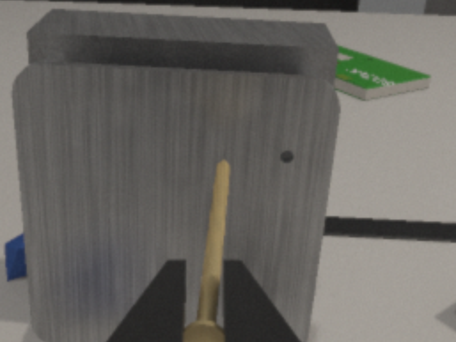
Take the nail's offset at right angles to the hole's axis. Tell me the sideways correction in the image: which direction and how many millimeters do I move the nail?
Right, 13.8 mm
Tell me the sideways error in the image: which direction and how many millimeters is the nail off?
Left, 13.8 mm
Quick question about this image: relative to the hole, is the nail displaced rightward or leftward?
It's displaced leftward.
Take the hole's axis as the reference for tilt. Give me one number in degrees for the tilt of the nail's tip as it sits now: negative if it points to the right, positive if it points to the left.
-2°
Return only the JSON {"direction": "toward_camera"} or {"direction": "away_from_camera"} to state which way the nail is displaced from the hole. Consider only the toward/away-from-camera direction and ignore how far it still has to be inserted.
{"direction": "toward_camera"}
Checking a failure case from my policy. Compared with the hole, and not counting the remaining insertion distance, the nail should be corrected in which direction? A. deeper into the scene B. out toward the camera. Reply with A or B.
A
